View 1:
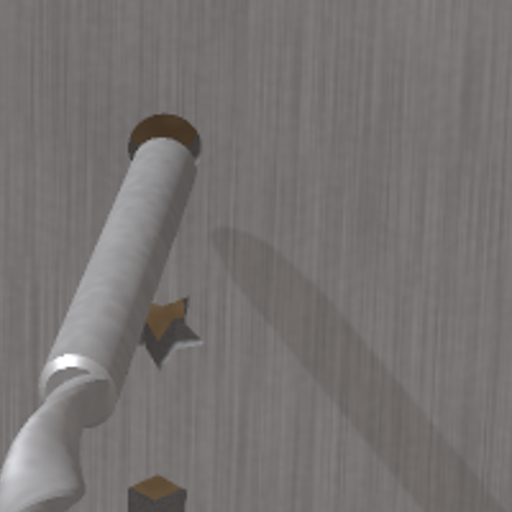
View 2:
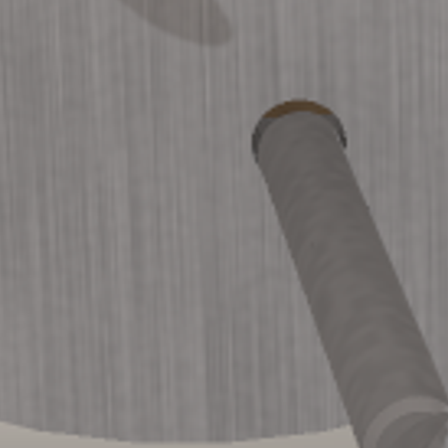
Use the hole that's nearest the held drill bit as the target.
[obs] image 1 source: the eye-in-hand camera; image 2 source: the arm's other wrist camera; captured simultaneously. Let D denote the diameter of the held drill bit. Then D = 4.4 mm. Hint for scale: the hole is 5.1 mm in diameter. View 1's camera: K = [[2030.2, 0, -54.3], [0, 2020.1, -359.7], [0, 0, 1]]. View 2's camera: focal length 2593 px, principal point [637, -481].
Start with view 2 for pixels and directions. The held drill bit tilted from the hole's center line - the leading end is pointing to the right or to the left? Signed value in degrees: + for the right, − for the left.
-11

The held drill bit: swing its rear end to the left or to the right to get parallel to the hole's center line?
left

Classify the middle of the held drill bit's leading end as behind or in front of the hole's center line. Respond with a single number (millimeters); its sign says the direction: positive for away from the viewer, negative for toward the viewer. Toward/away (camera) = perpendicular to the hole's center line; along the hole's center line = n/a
-0.6

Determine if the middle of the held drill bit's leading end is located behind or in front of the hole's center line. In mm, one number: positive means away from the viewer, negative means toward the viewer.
-0.6
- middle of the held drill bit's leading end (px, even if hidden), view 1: [165, 165]
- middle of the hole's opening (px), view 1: [165, 147]
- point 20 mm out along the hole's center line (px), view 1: [176, 296]
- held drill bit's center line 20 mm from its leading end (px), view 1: [109, 309]
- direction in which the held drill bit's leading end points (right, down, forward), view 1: [0.27, -0.18, 0.95]
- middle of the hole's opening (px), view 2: [298, 143]
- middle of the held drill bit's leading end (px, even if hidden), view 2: [297, 146]
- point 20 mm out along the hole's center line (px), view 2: [285, 334]
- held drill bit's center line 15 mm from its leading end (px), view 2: [350, 283]
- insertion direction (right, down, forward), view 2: [-0.10, -0.21, 0.97]
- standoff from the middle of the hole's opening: 1.5 mm
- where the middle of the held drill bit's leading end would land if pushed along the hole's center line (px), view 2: [298, 134]
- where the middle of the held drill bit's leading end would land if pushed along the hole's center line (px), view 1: [165, 155]
